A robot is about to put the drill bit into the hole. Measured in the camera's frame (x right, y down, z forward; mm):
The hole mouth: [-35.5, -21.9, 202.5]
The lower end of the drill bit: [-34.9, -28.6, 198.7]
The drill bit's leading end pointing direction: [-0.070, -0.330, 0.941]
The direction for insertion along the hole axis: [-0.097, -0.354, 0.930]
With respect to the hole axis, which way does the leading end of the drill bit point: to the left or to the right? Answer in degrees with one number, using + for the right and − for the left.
2

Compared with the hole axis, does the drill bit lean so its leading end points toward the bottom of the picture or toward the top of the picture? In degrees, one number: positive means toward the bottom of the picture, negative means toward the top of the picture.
2

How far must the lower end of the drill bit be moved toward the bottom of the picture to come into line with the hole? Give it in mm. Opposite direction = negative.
7.6
